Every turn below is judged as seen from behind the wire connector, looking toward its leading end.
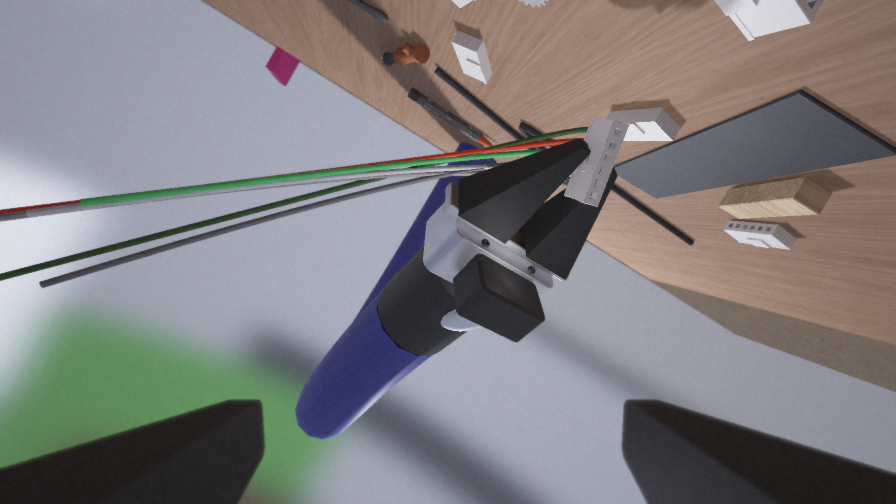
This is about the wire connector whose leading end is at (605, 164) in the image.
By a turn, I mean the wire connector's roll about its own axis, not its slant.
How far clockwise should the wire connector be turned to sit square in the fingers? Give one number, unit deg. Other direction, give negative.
-18
